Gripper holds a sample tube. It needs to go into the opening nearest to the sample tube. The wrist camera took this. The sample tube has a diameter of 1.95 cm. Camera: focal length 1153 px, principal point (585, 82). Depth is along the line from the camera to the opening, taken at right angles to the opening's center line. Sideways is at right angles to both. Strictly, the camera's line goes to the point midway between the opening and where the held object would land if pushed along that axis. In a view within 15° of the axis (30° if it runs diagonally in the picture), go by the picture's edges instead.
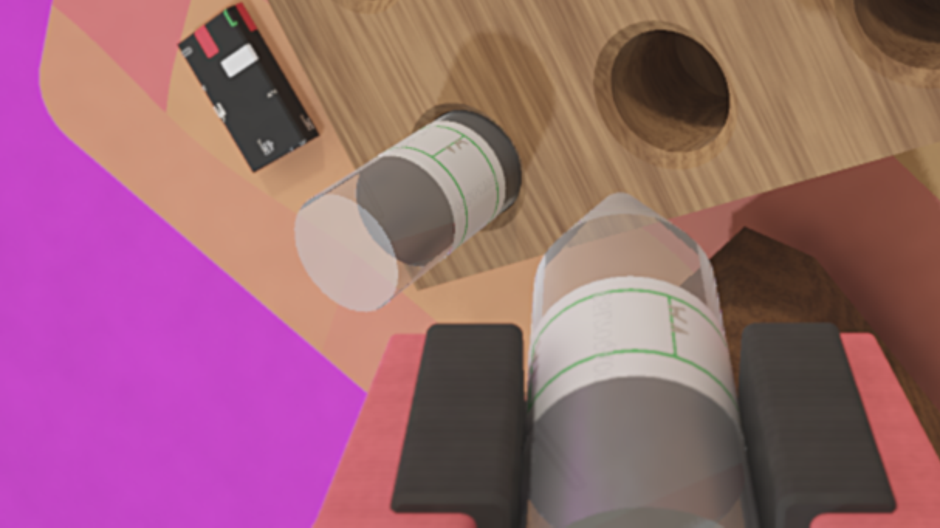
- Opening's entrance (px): (663, 96)
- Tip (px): (620, 210)
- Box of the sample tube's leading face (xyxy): [600, 192, 640, 227]
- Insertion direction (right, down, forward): [0.47, -0.33, 0.81]
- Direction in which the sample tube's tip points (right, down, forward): [0.00, -0.40, 0.92]
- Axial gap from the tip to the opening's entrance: 36.5 mm
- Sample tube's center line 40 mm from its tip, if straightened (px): (426, 393)
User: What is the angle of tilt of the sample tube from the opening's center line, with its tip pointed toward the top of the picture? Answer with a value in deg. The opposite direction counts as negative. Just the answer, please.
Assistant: 22
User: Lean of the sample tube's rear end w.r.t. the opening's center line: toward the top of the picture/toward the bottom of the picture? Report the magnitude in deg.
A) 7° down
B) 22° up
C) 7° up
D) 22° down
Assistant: D
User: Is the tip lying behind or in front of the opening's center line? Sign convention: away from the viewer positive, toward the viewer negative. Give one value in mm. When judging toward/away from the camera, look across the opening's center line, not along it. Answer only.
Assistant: -8.0
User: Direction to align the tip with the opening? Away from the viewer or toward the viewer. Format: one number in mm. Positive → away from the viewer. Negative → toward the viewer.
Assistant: 8.0
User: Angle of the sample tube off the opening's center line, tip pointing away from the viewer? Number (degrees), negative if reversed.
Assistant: 19
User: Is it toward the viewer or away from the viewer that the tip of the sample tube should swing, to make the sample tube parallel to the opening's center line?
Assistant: Toward
